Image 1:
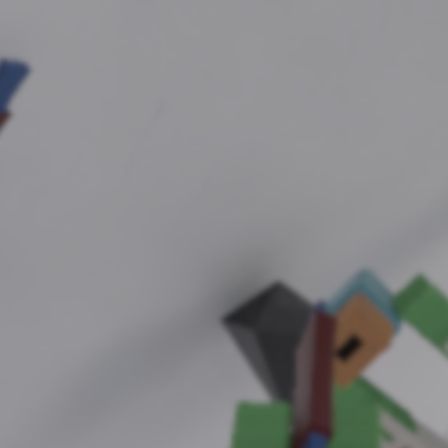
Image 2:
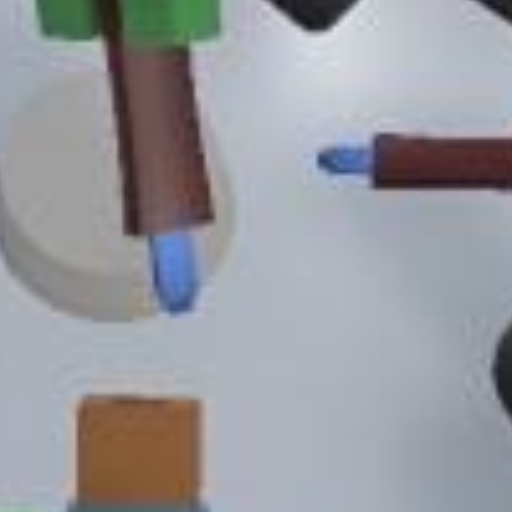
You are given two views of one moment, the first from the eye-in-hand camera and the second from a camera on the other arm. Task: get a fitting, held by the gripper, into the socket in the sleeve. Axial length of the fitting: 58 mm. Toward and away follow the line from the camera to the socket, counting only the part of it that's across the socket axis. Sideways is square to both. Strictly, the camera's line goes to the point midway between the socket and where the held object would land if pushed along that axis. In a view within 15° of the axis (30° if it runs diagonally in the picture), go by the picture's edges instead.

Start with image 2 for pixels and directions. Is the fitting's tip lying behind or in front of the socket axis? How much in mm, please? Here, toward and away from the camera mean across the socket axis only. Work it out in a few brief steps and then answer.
Image 2: leading end at [180, 312], socket at [140, 400]
Image 1: leading end at [318, 304], socket at [348, 348]
Let g be the gap along the axis, d the offset away from image 2's camera, and s the offset to the right in image 2
s ≈ 4.6 mm
In image 2 it looks 11.2 mm out along the axis: 0.99 g + 0.11 d = 11.2
In image 1 it looks -8.2 mm across the axis (right is positive): -0.87 d + 0.49 s = -8.2
Solving: g = 10.0 mm, d = 12.0 mm
Answer: behind, 12.0 mm

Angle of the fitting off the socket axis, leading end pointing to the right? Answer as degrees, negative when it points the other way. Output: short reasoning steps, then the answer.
Leading end at [180, 312]
30 mm back along its center line: [150, 69]
If it were straight, that would be at [186, 66]
The difference has a component of 36.4 px to the left
At about 8.31 px/mm, that's 36.4 / 8.31 = 4.4 mm
Its rear end leans asin(4.4 / 30) = 8° that way, so its leading end points to the right
Answer: 8

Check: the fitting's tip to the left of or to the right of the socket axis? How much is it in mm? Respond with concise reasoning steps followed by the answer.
Leading end at [180, 312], socket at [140, 400]
Gap along the axis ≈ 10.0 mm
Pushed straight in, it lands at [178, 391]
Its miss has a component of 36.9 px to the right
Scale that way ≈ 8.03 px/mm
Offset = 36.9 / 8.03 = 4.6 mm
Answer: right, 4.6 mm

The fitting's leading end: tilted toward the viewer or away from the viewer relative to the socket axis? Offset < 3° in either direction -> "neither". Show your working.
If it were straight, the fitting would be seen about 87° from end-on
It's seen about 72° from end-on
Its rear end leans 87 - 72 = 15° toward the viewer, so its leading end points away from the viewer
Answer: away

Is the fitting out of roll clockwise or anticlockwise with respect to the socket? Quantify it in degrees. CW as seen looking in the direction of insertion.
Unclear from this view: probably between 17° anticlockwise and 52° anticlockwise. I'd look again from closer, or from another side.
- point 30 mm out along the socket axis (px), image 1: [333, 396]
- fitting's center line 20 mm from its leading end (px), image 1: [315, 363]
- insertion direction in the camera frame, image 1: [0.05, -0.36, 0.93]
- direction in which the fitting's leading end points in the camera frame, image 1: [-0.03, -0.61, 0.79]
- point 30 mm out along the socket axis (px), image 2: [146, 143]
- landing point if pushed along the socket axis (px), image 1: [324, 292]

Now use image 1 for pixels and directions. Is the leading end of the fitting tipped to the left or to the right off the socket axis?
left

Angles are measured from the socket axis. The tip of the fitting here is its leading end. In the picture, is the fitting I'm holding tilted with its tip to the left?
Yes

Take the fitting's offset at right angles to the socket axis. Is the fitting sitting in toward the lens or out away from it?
in

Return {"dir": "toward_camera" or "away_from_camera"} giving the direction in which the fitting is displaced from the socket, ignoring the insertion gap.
{"dir": "toward_camera"}

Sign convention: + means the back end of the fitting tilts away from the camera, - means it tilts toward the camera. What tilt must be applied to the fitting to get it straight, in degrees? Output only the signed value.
-14
